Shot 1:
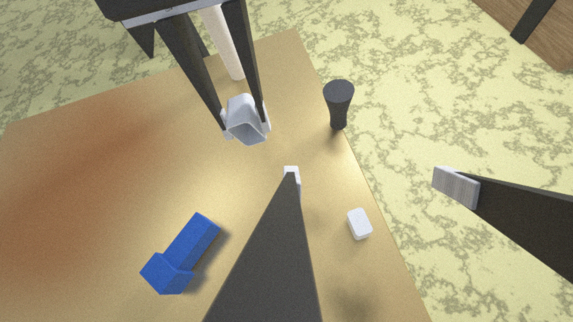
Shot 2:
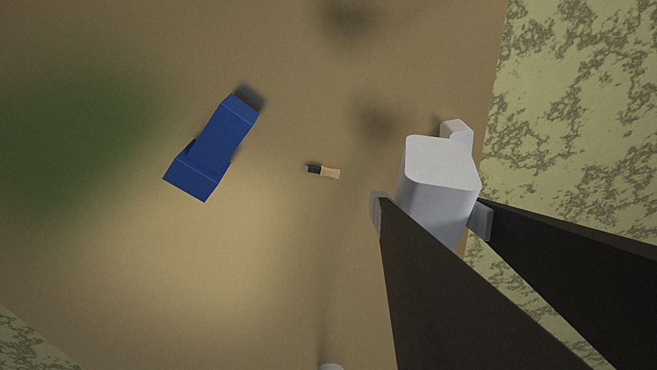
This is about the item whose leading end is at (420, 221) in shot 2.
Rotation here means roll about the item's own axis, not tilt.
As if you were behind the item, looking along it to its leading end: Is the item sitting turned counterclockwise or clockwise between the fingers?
Clockwise
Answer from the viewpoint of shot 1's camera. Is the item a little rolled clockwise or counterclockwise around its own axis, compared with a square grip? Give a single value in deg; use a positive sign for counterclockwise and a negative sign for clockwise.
13.6
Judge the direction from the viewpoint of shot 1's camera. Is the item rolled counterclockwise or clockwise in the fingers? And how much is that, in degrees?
Counterclockwise, 13.6°
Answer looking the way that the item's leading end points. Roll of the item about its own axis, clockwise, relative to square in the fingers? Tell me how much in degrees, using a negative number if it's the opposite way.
13.6
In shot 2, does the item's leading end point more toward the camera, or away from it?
Away
